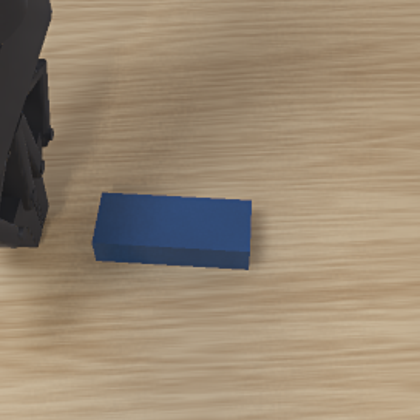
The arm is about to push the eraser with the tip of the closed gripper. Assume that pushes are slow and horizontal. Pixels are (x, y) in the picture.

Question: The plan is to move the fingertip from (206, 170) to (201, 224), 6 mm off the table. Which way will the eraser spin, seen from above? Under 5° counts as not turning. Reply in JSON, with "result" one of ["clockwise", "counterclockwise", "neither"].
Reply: {"result": "clockwise"}
